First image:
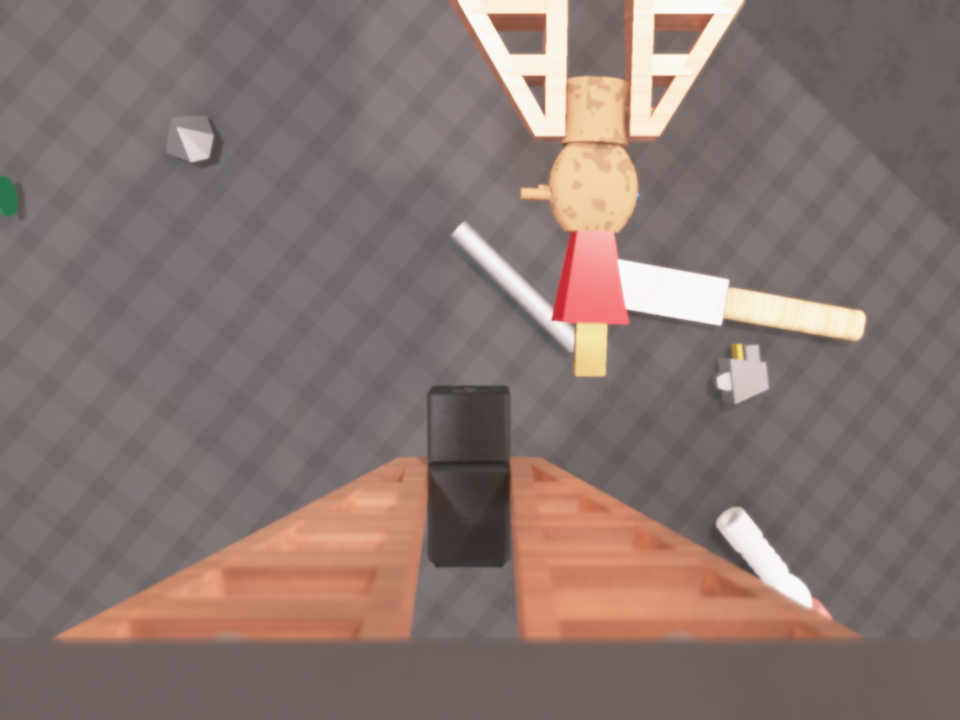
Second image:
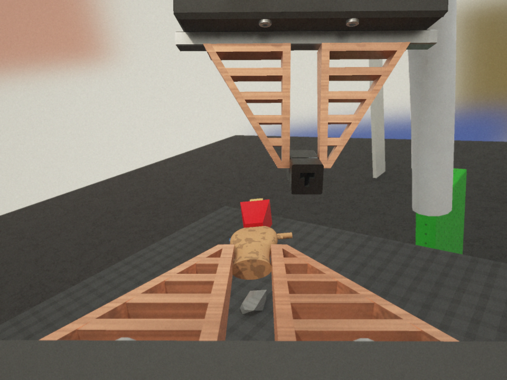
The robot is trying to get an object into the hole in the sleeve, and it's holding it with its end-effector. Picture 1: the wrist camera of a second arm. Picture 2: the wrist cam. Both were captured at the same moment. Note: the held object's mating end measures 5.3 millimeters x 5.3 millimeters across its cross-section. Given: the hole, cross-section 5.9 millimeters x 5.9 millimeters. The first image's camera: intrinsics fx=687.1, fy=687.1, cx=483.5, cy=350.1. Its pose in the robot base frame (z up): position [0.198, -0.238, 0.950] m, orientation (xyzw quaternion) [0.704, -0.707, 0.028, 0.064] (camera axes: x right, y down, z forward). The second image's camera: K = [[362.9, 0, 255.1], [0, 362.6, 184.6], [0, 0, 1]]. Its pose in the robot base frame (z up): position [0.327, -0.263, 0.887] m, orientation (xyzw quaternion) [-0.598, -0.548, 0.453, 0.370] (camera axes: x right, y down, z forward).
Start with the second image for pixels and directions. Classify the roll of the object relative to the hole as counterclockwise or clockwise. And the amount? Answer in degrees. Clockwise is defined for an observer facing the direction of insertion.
Counterclockwise, 6°
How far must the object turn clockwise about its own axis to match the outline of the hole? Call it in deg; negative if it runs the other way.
6
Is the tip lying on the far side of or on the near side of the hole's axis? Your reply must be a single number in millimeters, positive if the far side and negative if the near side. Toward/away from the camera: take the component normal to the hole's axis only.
6.4
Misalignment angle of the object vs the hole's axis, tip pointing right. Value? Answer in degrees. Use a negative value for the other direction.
1
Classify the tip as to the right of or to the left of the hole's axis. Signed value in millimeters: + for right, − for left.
-21.9
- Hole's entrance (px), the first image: (469, 389)
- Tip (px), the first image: (586, 374)
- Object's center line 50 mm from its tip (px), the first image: (596, 84)
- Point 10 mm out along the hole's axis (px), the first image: (469, 328)
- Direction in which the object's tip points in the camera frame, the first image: [-0.03, 1.00, 0.06]
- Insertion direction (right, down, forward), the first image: [0.00, 1.00, 0.06]
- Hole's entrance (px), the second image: (307, 179)
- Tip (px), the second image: (257, 204)
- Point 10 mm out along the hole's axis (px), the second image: (310, 187)
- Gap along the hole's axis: 1.5 mm
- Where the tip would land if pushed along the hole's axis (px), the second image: (257, 203)
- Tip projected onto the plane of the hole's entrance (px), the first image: (586, 383)
